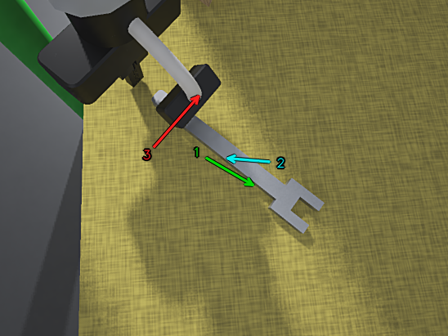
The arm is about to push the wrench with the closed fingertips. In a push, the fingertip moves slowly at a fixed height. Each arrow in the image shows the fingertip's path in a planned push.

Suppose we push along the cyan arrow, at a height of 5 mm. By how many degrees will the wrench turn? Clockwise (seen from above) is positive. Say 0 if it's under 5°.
0
